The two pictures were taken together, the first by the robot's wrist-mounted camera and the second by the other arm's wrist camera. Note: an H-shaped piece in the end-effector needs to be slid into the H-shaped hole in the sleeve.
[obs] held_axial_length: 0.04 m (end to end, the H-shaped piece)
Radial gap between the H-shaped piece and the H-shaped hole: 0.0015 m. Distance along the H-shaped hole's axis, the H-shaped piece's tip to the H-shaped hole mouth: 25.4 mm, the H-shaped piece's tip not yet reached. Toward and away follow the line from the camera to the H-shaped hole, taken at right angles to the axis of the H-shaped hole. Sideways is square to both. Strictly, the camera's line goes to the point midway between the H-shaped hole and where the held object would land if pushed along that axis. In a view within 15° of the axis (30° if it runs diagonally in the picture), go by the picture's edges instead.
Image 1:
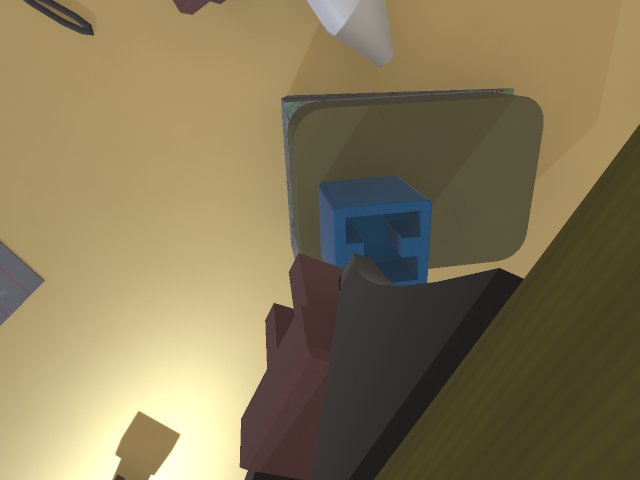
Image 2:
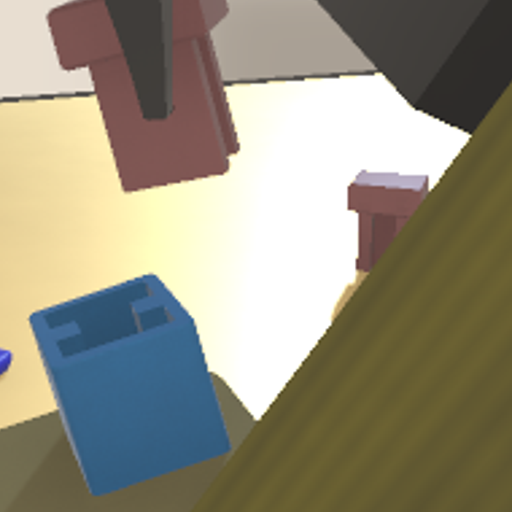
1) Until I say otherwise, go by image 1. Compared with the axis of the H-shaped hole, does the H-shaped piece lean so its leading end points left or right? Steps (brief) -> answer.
Leading end at (319, 299)
10 mm back along its center line: (325, 324)
If it were straight, that would be at (326, 321)
The difference has a component of 2.8 px left
At about 4.32 px/mm, that's 2.8 / 4.32 = 0.6 mm
Its rear end leans asin(0.6 / 10) = 3° that way, so its leading end points right
Answer: right
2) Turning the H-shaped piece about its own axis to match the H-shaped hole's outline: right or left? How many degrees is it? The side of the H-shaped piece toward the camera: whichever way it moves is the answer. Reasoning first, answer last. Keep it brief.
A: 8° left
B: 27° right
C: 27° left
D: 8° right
Across its leading end, its midline runs from (281, 287) to (355, 311)
Matched to the H-shaped hole, that would run from (277, 303) to (360, 295)
So it's rolled about 27° right
Answer: C
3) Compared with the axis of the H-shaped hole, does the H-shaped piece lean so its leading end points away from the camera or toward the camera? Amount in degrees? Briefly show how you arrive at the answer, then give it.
If it were straight, the H-shaped piece would be seen about 31° from end-on
It's seen about 36° from end-on
Its rear end leans 36 - 31 = 5° away from the camera, so its leading end points toward the camera
Answer: toward, 5°
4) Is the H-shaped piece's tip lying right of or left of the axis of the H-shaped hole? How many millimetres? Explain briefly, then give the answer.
Leading end at (319, 299), H-shaped hole at (383, 250)
Gap along the axis ≈ 25.4 mm
Pushed straight in, it lands at (305, 257)
Its miss has a component of 72.2 px left
Scale that way ≈ 3.27 px/mm
Offset = 72.2 / 3.27 = 22.1 mm
Answer: left, 22.1 mm
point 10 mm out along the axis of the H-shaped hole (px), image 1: (393, 263)
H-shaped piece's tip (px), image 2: (183, 170)
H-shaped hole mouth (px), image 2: (105, 317)
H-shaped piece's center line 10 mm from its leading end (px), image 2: (170, 123)
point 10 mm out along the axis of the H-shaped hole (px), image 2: (92, 274)
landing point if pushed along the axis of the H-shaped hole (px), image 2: (215, 280)
